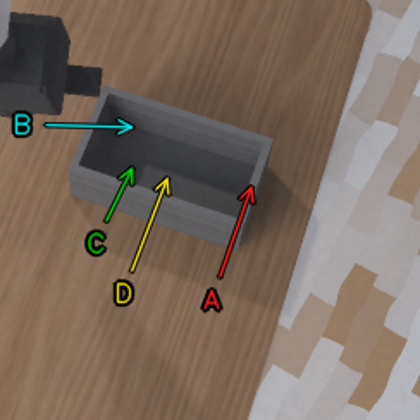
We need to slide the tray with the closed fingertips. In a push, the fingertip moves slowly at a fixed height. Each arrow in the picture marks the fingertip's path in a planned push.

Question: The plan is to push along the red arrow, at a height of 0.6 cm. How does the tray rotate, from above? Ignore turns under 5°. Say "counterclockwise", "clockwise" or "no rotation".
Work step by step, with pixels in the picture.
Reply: The push goes from (219, 276) to (251, 187).
In the picture, it goes mostly up.
The center of mass is at (170, 170). Projected to the push's height, it's at (169, 175).
The push's line passes right of the center of mass.
Pushing up, right of the center of mass, turns it counterclockwise.
Answer: counterclockwise
